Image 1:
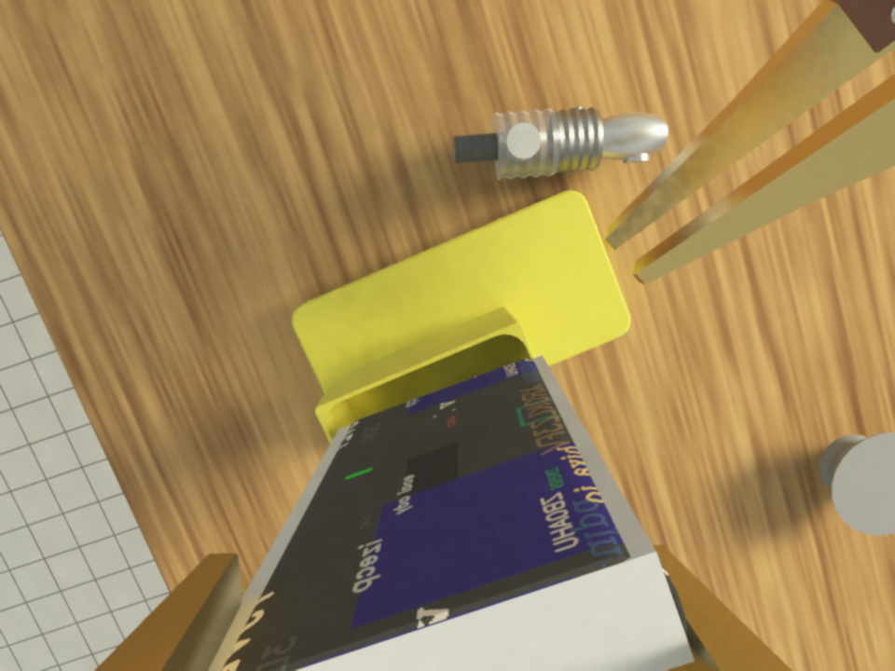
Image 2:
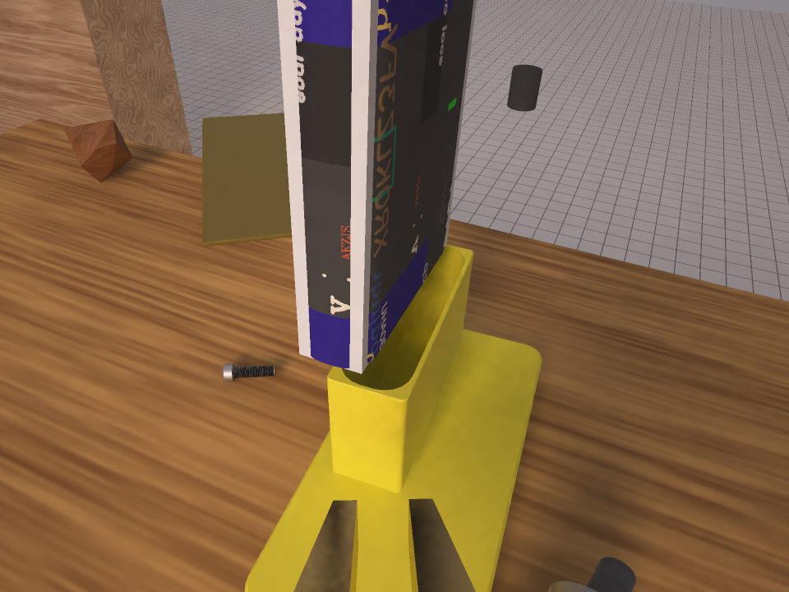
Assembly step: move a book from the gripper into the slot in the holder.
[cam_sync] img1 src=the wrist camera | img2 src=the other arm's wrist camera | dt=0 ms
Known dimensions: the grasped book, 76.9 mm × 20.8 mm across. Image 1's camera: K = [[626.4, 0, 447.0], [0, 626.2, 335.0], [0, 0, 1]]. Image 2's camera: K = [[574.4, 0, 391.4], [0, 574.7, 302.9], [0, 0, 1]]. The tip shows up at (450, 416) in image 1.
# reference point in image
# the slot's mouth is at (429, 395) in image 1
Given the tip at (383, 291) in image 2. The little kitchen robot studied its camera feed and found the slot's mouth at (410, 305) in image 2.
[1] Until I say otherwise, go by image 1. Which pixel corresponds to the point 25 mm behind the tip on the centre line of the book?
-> (448, 441)
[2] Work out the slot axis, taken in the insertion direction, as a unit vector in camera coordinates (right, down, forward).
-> [-0.02, -0.18, 0.98]
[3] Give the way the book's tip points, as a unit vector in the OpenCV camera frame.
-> [0.02, -0.19, 0.98]
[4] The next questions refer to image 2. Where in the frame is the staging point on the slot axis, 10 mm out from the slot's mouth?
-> (411, 281)
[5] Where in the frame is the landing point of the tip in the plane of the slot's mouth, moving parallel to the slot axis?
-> (382, 307)
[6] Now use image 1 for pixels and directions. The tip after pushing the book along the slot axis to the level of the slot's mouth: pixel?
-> (449, 410)
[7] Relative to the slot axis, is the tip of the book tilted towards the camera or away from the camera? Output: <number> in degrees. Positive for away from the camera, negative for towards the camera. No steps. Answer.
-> -1
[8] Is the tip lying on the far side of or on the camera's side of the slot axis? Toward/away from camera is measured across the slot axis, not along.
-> Far side
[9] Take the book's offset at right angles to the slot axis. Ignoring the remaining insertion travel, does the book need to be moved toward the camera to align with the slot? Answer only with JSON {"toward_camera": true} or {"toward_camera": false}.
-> {"toward_camera": true}
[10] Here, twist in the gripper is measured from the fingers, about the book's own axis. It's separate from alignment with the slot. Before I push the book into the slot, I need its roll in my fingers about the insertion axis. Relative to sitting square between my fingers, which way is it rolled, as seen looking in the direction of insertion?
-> Counterclockwise
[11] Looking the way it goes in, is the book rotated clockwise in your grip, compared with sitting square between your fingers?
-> No
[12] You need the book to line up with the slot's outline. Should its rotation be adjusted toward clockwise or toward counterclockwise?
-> It should be adjusted toward counterclockwise.
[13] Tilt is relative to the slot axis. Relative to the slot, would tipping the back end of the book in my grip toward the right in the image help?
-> Yes
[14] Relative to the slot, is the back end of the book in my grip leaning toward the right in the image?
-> No
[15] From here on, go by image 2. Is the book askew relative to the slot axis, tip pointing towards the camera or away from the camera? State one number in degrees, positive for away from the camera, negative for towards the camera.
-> -2
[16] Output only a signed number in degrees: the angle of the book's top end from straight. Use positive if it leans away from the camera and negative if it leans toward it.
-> 2
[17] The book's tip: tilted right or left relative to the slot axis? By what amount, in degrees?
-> 1° left
